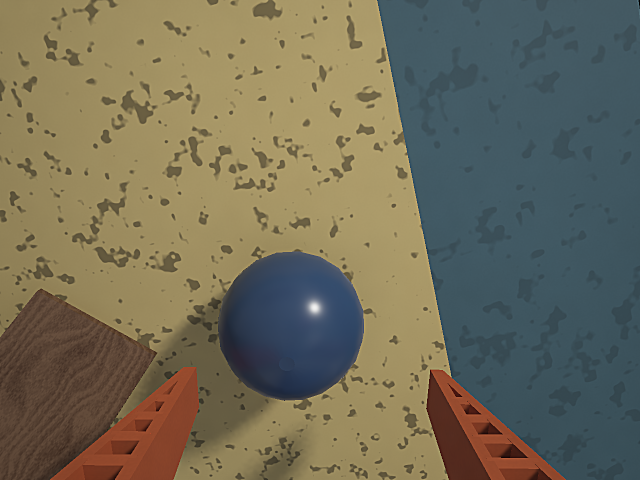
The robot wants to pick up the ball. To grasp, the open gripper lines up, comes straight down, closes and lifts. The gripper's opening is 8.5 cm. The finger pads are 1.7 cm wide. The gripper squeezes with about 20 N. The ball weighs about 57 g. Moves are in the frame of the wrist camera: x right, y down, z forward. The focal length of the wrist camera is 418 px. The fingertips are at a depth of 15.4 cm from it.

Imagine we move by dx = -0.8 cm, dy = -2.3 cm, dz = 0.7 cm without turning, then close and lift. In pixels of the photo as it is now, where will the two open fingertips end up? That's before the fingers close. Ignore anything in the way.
[181, 321] and [402, 324]

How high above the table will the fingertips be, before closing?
3.1 cm

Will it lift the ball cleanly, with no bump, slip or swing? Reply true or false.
true

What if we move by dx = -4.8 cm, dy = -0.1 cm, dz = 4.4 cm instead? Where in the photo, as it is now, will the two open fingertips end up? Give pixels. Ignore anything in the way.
[122, 353] and [302, 355]

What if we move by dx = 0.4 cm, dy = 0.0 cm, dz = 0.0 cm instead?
[209, 387] and [439, 389]

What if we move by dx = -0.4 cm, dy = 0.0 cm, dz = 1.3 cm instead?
[197, 376] and [410, 378]

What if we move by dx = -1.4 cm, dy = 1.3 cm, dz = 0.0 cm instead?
[159, 421] and [390, 423]
